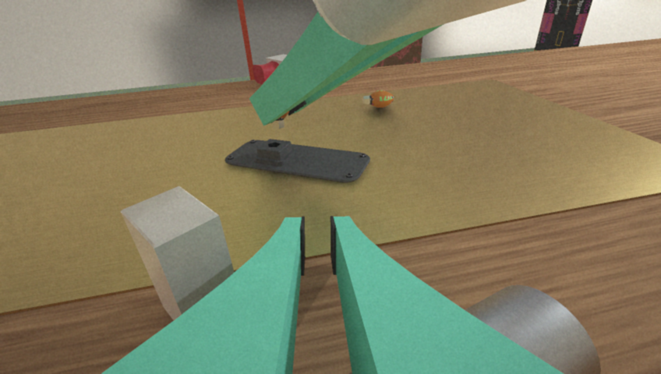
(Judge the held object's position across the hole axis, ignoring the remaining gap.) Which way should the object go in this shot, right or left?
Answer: It should go left.
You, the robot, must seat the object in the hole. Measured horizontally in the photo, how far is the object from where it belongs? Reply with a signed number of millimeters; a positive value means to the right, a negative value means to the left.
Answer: +4.1 mm
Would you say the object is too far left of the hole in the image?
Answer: No
